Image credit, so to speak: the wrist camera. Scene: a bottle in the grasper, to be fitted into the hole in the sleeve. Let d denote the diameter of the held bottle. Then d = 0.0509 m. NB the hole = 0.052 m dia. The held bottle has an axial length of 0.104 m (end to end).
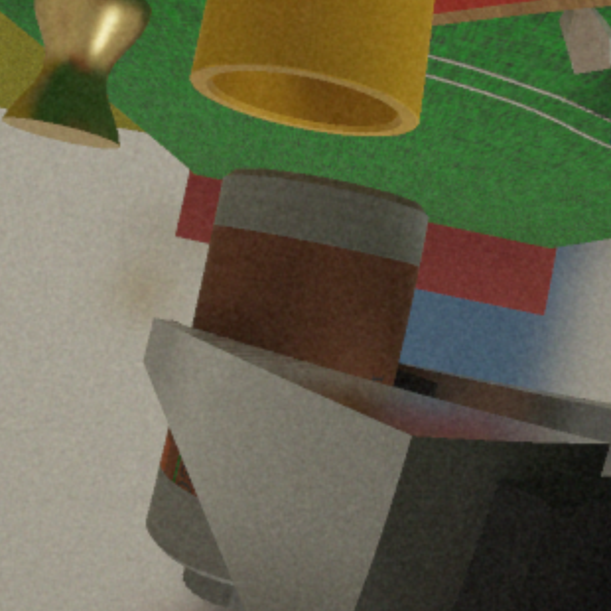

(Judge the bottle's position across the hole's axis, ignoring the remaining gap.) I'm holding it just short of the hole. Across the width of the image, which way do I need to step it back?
To the left.
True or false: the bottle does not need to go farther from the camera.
False
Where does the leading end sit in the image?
(327, 190)
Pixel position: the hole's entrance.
(303, 104)
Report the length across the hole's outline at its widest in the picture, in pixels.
188 px
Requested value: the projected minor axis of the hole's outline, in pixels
46 px
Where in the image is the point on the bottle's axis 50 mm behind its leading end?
(283, 392)
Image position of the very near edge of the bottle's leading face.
(333, 178)
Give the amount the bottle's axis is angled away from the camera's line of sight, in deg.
83°
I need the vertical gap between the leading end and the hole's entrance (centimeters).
2.45 cm
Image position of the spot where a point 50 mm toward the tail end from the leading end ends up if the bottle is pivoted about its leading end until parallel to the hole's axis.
(281, 393)
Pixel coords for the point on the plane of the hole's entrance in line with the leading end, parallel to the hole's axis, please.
(344, 93)
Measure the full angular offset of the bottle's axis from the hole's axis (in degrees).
1°
